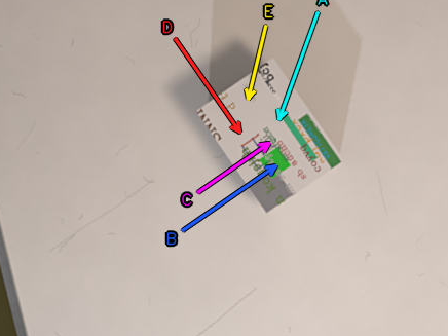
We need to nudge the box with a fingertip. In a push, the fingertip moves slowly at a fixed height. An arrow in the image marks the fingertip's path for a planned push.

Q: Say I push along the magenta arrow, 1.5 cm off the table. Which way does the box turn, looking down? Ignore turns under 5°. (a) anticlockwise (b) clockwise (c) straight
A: c
